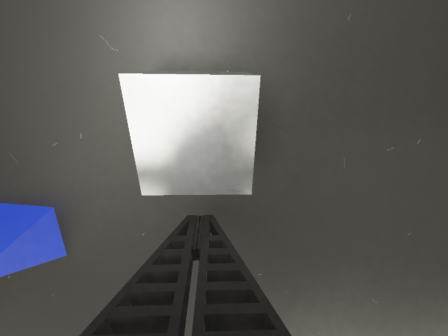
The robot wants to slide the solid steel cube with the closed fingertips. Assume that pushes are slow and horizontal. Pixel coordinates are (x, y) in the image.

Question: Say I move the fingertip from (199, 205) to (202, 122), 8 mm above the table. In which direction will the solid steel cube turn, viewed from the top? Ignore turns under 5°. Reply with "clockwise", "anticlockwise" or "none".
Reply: none
